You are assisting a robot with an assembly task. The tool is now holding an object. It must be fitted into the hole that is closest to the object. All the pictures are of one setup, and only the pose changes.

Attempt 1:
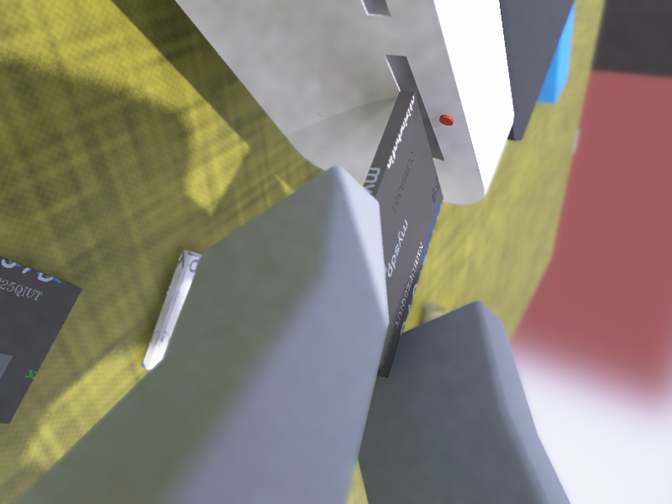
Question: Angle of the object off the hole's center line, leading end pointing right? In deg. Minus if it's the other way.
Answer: -3.2
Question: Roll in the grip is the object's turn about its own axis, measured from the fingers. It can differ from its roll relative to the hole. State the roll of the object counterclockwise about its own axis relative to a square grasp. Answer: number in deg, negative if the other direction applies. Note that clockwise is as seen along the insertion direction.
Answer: -22.6
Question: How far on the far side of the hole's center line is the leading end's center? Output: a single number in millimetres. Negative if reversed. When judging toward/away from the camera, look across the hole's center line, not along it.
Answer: +5
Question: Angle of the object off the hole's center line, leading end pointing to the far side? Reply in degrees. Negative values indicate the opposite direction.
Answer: +11.8
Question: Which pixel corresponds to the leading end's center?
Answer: (424, 149)
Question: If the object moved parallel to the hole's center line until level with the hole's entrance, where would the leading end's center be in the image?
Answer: (429, 137)

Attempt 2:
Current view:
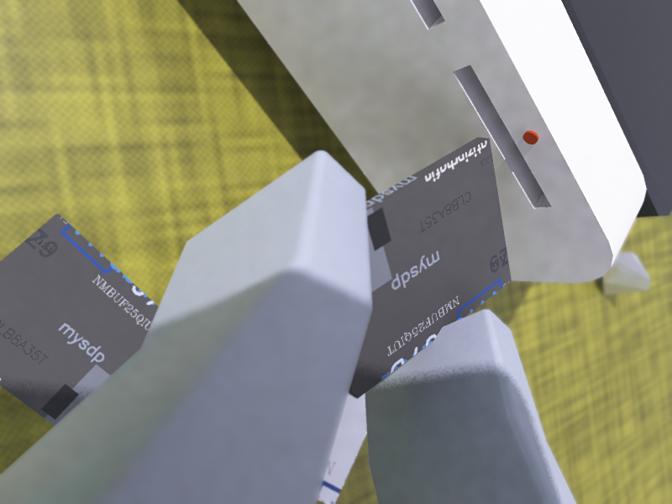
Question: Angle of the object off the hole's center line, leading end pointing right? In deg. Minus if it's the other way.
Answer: +17.6
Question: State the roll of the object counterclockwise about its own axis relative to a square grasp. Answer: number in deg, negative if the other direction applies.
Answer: -2.4
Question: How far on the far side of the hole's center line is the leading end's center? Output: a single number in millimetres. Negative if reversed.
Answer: +8
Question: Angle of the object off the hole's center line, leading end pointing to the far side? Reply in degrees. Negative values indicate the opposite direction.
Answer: +3.3
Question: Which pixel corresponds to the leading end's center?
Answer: (496, 212)
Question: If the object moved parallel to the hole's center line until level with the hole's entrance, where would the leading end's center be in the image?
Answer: (511, 190)
